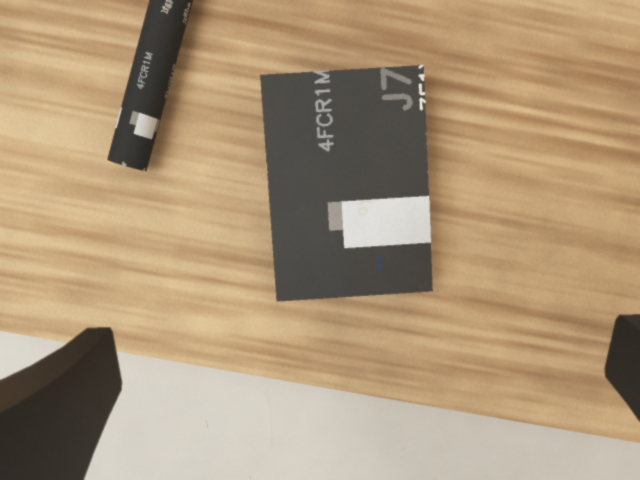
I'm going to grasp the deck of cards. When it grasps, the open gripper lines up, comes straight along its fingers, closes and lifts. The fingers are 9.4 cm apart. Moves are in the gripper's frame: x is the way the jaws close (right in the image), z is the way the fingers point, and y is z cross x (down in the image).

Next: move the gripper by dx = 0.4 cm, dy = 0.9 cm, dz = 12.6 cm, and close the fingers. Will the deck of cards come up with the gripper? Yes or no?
Yes

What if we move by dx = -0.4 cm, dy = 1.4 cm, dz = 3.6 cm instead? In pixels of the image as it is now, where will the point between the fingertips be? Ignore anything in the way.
[335, 320]
